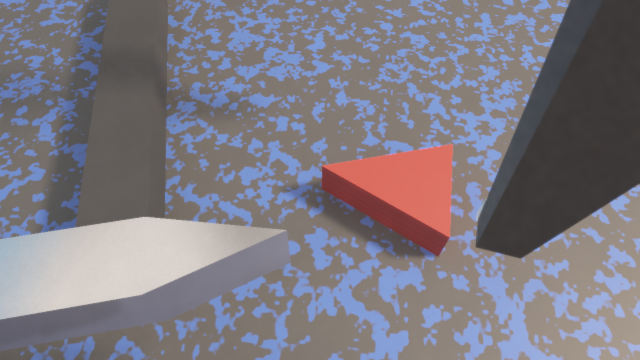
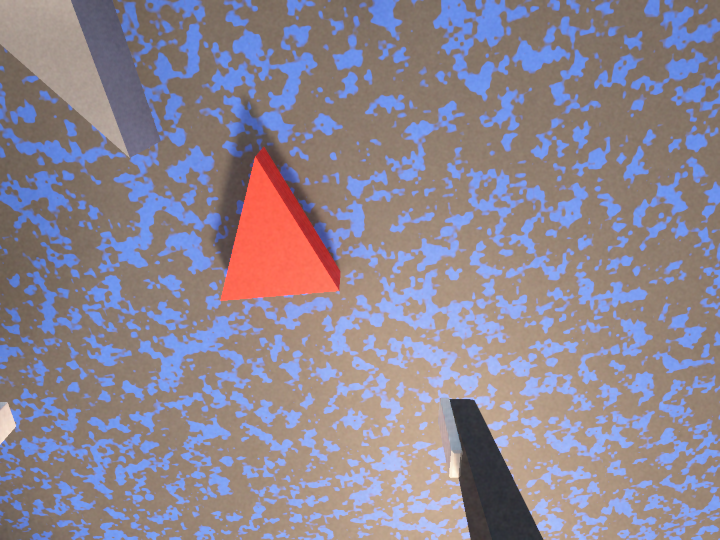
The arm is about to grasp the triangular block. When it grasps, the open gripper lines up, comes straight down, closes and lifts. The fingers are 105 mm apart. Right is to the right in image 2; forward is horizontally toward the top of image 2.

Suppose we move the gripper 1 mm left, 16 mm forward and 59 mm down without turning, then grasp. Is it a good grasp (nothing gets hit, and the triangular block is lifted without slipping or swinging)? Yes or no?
No

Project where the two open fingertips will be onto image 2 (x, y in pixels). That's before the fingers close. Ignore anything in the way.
(103, 259) and (414, 256)

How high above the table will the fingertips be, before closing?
28 mm
